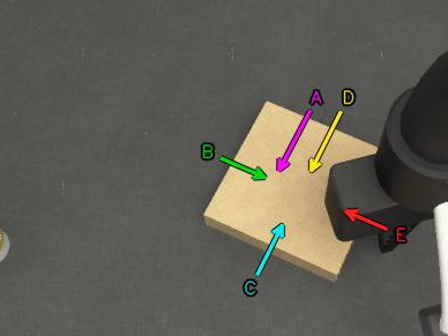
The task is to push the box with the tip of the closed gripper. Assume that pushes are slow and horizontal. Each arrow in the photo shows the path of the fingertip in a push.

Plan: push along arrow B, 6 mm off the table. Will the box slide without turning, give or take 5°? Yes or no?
Yes

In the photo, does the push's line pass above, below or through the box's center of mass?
Through it

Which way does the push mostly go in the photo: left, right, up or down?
right

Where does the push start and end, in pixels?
From [221, 158] to [264, 177]
